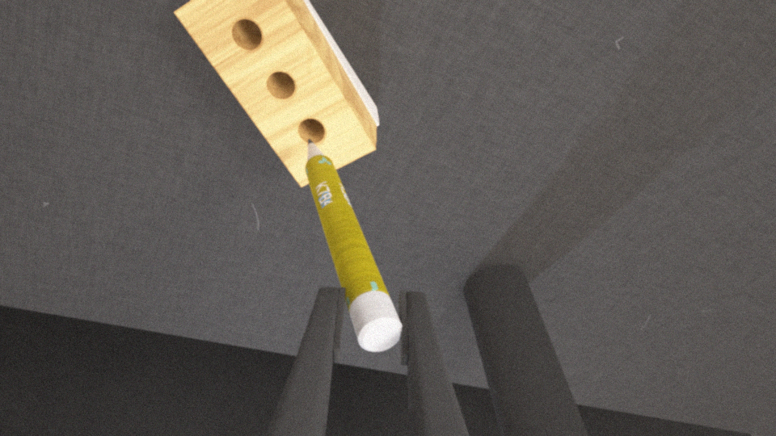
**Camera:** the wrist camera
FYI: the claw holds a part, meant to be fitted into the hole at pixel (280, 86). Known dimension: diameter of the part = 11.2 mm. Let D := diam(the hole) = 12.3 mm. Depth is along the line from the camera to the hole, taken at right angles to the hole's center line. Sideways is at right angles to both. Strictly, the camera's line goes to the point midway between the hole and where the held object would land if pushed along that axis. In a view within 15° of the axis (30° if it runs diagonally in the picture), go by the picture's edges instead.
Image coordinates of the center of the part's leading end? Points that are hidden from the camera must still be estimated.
[309, 140]
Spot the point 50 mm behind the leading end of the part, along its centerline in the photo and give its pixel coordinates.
[330, 197]
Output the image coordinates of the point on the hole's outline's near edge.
[285, 73]
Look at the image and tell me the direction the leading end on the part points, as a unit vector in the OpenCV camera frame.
[-0.27, -0.53, 0.80]
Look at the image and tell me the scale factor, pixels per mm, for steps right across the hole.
2.4
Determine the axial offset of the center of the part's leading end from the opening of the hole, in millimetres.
15 mm
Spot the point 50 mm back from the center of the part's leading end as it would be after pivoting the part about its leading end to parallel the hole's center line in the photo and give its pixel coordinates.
[291, 199]
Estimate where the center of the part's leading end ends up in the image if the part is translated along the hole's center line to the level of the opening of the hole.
[313, 126]
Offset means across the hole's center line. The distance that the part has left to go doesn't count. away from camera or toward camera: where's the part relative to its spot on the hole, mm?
away from camera, 11 mm
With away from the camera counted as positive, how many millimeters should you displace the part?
-11 mm
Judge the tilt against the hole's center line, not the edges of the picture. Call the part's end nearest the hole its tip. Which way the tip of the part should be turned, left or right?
It should be turned to the right.
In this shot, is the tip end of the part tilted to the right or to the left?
It's tilted to the left.
